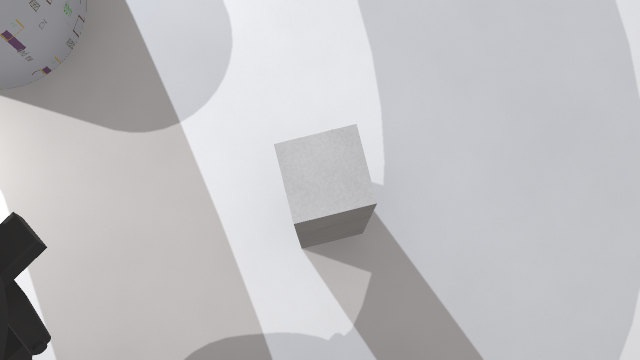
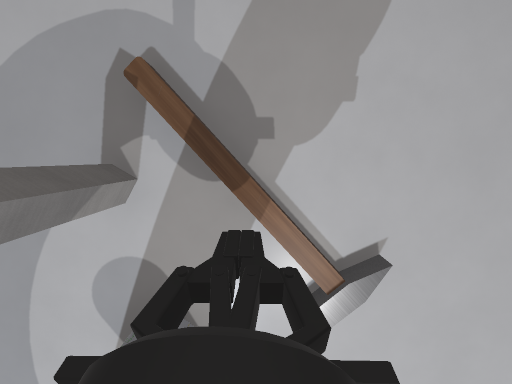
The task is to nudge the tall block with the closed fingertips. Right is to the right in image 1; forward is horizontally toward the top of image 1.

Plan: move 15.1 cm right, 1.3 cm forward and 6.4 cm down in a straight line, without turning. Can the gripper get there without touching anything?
No.
